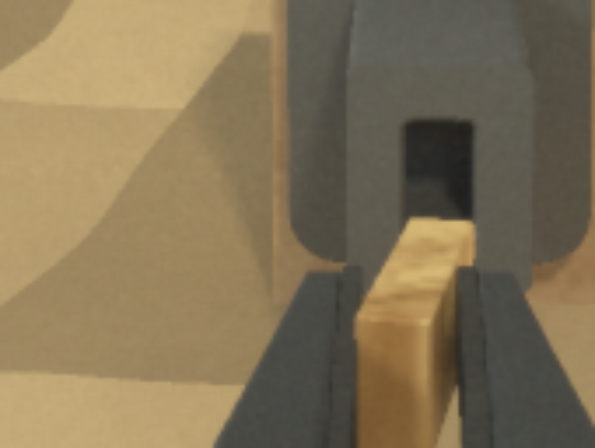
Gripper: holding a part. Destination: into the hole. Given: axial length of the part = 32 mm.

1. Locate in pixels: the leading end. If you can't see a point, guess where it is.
x=441, y=277
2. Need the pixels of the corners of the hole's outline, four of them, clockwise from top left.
x=404, y=123, x=474, y=123, x=474, y=237, x=404, y=237
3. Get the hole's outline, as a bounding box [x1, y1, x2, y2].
[404, 123, 474, 237]
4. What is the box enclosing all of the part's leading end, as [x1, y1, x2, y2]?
[413, 220, 470, 334]
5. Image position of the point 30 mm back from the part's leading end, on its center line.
x=395, y=382
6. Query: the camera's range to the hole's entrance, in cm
19.8 cm
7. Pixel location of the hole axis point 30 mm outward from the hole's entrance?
x=445, y=301
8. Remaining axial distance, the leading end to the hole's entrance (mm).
13 mm
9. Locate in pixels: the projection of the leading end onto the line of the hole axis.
x=441, y=228
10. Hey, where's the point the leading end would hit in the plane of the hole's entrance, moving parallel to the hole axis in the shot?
x=439, y=226
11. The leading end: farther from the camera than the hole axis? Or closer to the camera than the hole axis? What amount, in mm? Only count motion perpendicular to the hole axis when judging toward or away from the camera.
farther, 5 mm
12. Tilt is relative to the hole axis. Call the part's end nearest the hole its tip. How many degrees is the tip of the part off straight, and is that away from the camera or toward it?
8°, away from the camera
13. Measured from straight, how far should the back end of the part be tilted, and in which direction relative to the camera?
8°, away from the camera
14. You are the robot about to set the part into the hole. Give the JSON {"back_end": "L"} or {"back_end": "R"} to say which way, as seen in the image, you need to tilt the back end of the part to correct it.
{"back_end": "R"}
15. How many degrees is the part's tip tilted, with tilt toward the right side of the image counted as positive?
9°
